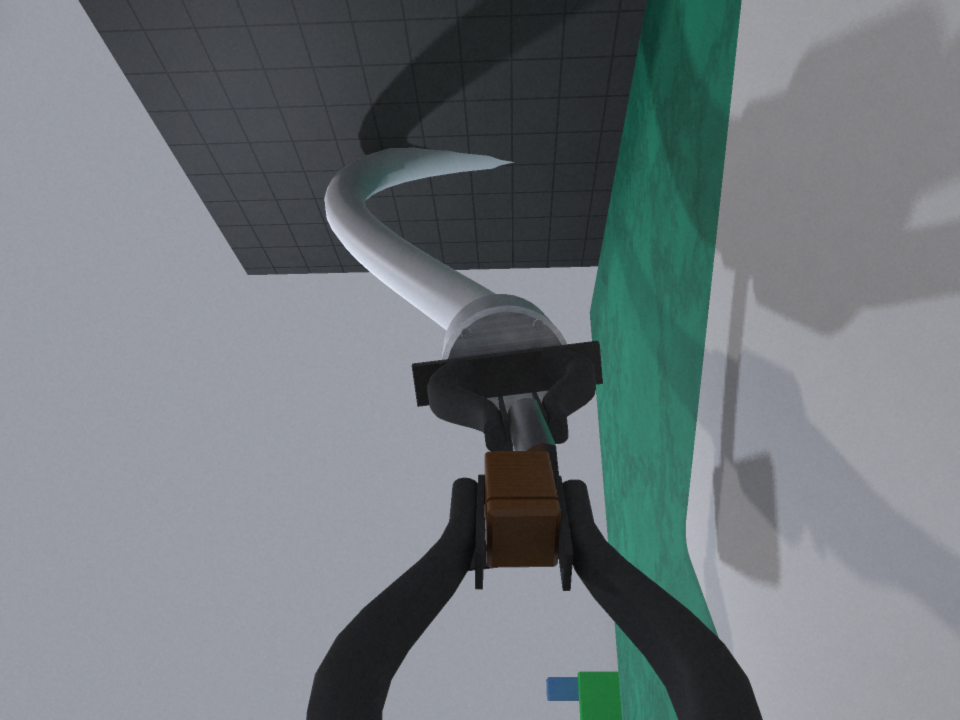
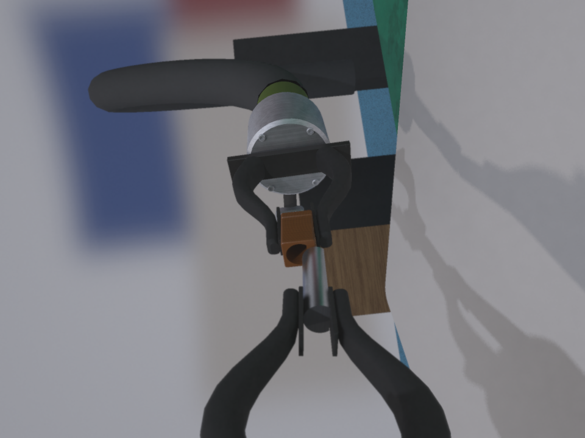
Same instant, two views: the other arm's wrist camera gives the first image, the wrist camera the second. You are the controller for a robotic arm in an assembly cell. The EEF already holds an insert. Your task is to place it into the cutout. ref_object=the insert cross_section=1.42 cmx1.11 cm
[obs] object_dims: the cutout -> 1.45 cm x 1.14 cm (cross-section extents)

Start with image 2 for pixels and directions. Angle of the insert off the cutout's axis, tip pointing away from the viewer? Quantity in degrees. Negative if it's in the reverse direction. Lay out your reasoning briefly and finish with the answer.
Tip at (315, 258)
50 mm back along its center line: (319, 317)
If it were straight, that would be at (323, 336)
The difference has a component of 16.5 px toward the viewer
At about 1.51 px/mm, that's 16.5 / 1.51 = 10.9 mm
Its rear end leans asin(10.9 / 50) = 13° that way, so its tip points away from the viewer
Answer: 13
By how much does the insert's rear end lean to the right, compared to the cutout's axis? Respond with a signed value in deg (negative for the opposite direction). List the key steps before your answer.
Tip at (315, 258)
50 mm back along its center line: (319, 317)
If it were straight, that would be at (323, 336)
The difference has a component of 2.1 px to the left
At about 2.35 px/mm, that's 2.1 / 2.35 = 0.9 mm
Its rear end leans asin(0.9 / 50) = 1° that way, so its tip points to the right
Answer: -1
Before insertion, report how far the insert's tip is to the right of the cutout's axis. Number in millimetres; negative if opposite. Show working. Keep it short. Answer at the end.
Tip at (315, 258), cutout at (299, 254)
Gap along the axis ≈ 3.2 mm
Pushed straight in, it lands at (315, 254)
Its miss has a component of 15.5 px to the right
Scale that way ≈ 1.88 px/mm
Offset = 15.5 / 1.88 = 8.2 mm
Answer: 8.2
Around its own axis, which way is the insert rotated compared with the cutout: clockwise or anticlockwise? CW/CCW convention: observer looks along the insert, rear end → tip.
Clockwise
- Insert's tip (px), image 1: (544, 467)
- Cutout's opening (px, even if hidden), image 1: (515, 477)
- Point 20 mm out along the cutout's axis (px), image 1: (511, 441)
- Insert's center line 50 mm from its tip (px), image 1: (527, 418)
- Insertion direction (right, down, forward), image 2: [-0.03, -0.60, 0.80]
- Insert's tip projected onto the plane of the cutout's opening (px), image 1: (545, 473)
